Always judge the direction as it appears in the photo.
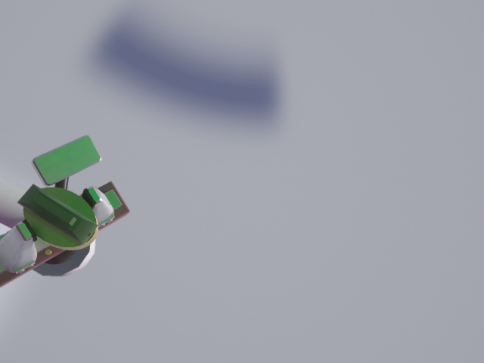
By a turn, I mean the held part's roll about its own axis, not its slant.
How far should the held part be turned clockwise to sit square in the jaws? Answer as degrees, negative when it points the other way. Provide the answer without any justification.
23
